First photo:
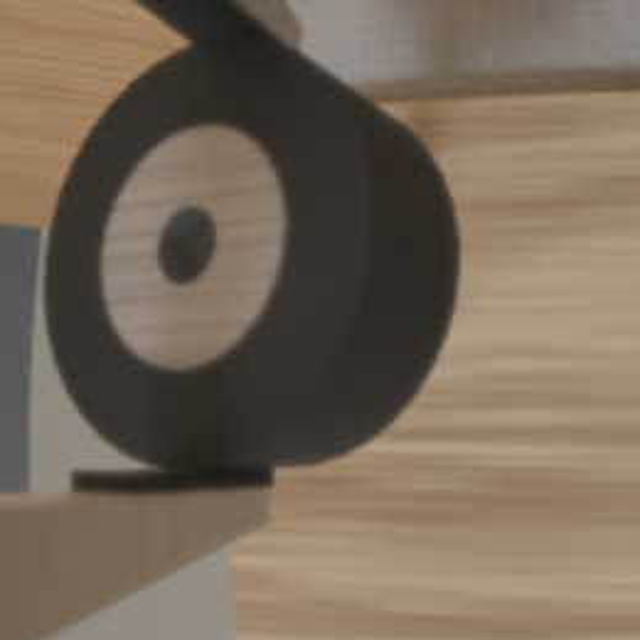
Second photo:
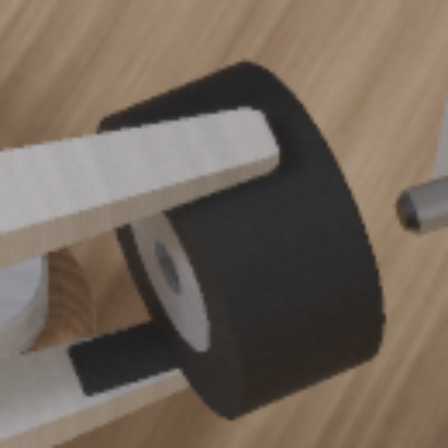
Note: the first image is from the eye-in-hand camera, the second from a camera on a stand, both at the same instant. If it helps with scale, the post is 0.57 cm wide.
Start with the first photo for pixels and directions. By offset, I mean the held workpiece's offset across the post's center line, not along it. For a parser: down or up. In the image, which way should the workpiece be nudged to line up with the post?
down
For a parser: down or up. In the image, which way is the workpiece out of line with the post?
up
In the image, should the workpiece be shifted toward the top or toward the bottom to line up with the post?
Toward the bottom
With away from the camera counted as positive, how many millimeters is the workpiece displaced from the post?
-4.5 mm
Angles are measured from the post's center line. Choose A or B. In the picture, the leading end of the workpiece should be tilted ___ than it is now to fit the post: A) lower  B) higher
A
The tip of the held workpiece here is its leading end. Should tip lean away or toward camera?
away
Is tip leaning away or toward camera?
toward
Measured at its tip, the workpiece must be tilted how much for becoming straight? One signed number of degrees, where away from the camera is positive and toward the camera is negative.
+6°
